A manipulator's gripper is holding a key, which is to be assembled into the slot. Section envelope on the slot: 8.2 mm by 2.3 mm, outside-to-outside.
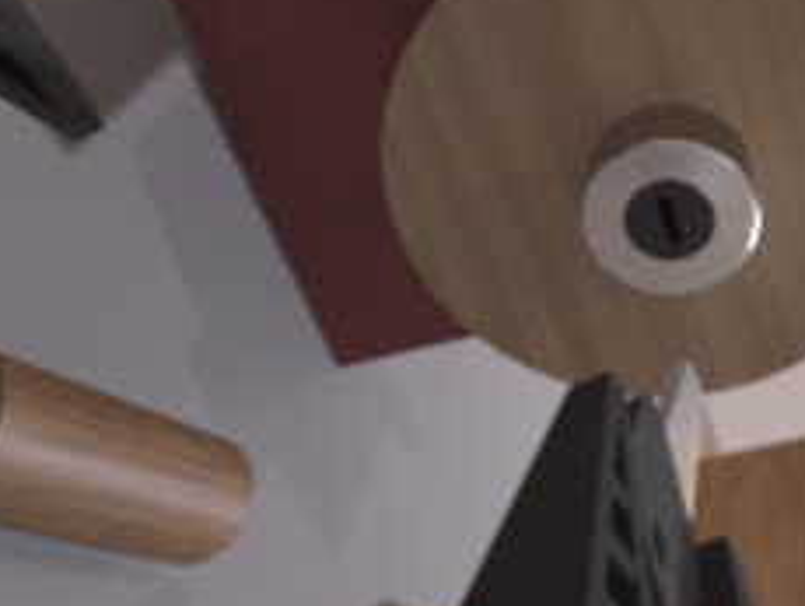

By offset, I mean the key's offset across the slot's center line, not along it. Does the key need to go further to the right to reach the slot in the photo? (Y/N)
N
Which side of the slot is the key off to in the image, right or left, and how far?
Right, 4 mm
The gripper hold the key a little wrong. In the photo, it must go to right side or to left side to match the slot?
Left side
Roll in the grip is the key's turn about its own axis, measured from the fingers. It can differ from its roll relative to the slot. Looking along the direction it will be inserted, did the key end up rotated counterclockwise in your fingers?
No
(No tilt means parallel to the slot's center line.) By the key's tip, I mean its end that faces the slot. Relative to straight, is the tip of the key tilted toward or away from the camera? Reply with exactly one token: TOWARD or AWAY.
AWAY
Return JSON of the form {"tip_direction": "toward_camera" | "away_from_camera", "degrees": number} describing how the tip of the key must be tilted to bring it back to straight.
{"tip_direction": "toward_camera", "degrees": 19}
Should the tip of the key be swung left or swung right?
It should be swung left.
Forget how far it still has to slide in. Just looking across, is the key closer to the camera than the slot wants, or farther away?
farther away
